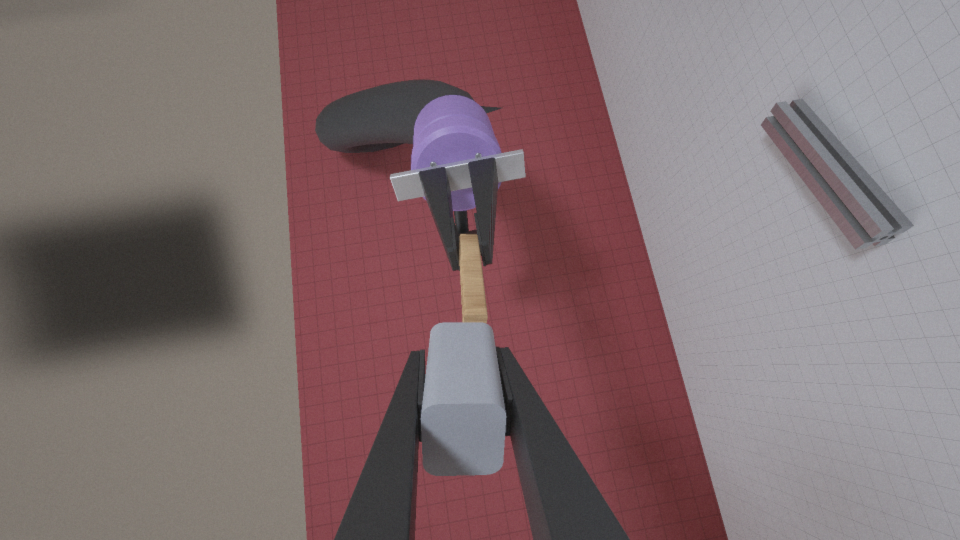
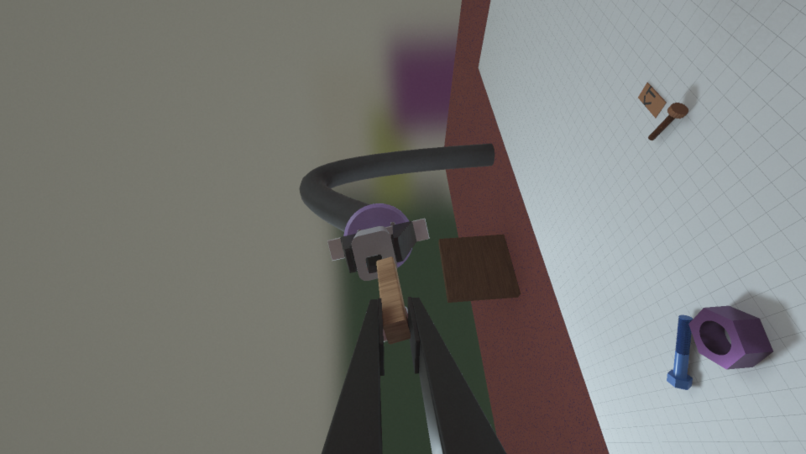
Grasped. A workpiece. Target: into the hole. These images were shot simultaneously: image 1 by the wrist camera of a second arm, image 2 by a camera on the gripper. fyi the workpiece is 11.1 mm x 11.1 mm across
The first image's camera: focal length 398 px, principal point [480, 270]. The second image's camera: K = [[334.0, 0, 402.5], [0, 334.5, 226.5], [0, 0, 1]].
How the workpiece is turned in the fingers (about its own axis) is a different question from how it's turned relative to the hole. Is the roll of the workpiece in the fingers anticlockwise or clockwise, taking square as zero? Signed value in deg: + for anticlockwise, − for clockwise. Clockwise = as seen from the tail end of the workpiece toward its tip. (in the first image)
+15

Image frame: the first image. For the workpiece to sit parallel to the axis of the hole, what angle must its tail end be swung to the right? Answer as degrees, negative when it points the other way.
+1

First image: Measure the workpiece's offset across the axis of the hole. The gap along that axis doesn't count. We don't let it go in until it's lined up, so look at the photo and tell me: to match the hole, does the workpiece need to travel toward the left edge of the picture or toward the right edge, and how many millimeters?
Toward the left edge, 7.5 mm

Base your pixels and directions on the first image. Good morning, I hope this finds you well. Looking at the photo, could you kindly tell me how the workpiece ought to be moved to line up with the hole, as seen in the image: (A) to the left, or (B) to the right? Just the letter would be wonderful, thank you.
A
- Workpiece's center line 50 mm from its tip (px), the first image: [469, 257]
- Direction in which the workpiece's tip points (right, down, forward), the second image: [-0.12, -0.36, 0.93]
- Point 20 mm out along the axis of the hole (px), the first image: [459, 319]
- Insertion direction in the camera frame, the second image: [-0.09, -0.07, 0.99]
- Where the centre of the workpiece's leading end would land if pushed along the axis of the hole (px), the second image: [385, 261]
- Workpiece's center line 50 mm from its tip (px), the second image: [394, 312]

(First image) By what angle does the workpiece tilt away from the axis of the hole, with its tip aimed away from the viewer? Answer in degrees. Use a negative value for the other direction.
+17

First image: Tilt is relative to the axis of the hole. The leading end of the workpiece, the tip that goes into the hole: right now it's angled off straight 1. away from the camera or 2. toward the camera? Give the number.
1
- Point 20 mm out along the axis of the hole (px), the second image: [375, 269]
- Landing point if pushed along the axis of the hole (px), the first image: [476, 342]
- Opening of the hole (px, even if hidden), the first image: [459, 342]
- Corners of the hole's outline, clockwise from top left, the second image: [365, 258], [381, 254], [384, 270], [368, 274]
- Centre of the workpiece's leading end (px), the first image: [475, 322]
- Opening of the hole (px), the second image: [375, 264]
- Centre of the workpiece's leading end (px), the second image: [386, 266]

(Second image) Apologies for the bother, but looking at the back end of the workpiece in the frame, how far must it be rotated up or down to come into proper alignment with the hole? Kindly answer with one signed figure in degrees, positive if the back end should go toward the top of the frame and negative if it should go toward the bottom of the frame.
+17°

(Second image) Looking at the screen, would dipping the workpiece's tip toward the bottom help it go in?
Yes

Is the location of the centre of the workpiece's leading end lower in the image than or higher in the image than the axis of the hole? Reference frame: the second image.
Higher
